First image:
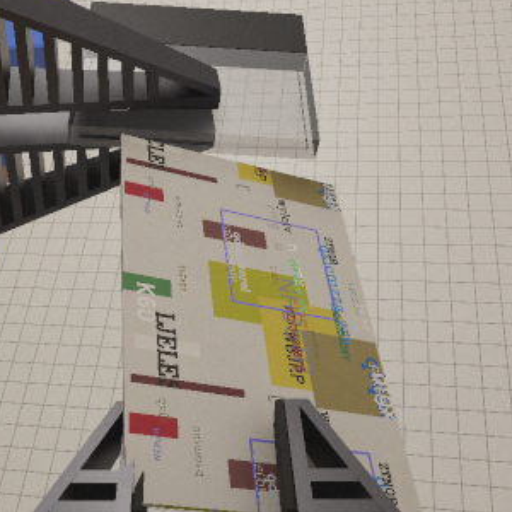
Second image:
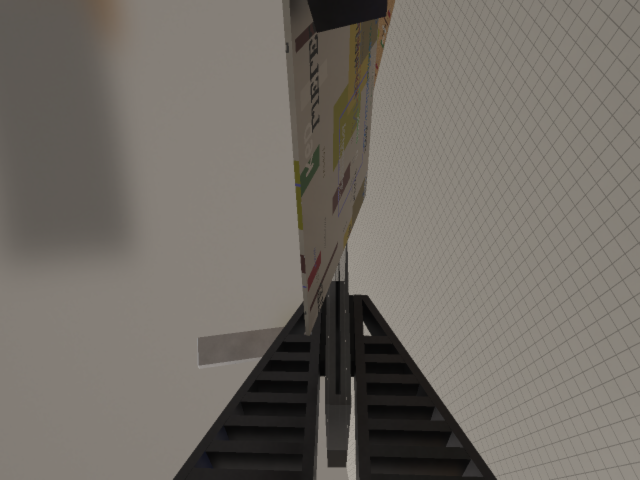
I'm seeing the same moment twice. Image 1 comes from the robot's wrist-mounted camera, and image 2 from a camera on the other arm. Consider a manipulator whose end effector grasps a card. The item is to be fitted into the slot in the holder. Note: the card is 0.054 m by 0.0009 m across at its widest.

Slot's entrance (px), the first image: (193, 142)
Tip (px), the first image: (231, 161)
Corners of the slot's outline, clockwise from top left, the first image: (82, 133), (303, 147), (302, 151), (83, 137)
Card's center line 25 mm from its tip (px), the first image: (243, 240)
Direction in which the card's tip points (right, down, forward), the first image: [-0.05, -0.79, 0.61]
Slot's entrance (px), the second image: (337, 292)
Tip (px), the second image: (340, 254)
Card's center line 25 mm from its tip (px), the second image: (342, 179)
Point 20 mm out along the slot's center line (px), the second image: (338, 244)
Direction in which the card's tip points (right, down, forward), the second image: [0.02, 0.72, 0.70]
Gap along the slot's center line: 5.0 mm
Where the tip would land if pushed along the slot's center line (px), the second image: (340, 265)
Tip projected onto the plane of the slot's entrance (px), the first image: (231, 147)
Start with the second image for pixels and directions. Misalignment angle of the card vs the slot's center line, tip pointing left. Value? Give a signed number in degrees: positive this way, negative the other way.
0
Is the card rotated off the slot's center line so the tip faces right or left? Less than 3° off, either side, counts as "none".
none
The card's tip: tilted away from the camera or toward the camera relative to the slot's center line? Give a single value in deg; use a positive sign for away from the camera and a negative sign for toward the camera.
-5
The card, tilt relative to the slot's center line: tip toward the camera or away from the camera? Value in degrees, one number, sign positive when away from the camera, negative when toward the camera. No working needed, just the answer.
-5
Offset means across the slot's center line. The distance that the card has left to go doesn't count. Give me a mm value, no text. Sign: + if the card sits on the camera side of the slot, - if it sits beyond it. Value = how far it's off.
-9.1
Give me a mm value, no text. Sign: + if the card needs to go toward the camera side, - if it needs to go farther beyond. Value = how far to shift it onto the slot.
9.1
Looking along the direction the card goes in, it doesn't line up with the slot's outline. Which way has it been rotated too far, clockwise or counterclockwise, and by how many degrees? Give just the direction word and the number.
clockwise 17
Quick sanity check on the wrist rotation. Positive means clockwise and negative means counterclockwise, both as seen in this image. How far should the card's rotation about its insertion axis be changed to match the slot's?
-17°
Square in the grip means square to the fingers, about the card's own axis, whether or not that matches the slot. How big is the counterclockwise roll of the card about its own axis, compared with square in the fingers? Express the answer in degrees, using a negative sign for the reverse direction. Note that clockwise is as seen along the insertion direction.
-22
